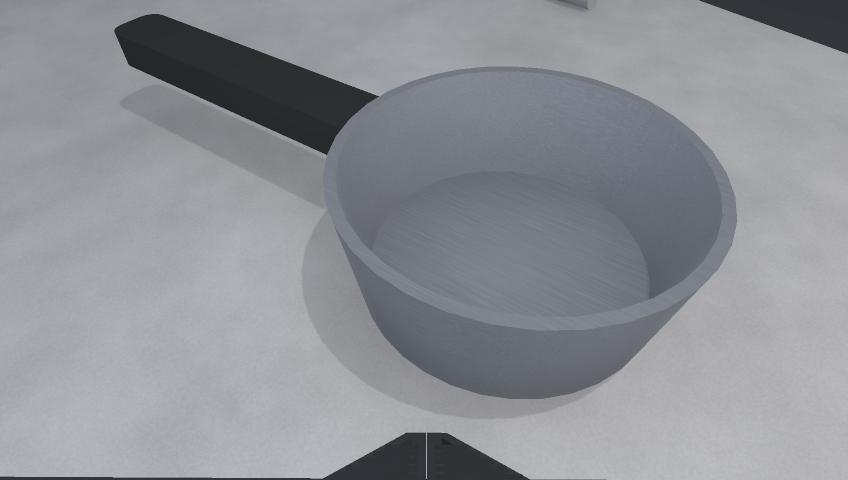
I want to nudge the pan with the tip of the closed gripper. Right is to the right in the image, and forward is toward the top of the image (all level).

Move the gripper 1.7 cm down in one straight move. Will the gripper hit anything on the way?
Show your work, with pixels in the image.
Path of the gripper's tip: (426, 442) to (426, 473)
Height above the table: 2.8 cm to 1.1 cm
Nothing is in the way.
Answer: No.

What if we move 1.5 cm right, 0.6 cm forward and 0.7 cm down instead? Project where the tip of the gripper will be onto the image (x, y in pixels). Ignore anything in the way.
(495, 430)

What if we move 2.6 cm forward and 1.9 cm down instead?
(426, 376)

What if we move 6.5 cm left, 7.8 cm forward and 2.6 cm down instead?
(235, 249)

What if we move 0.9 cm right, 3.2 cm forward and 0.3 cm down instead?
(462, 321)
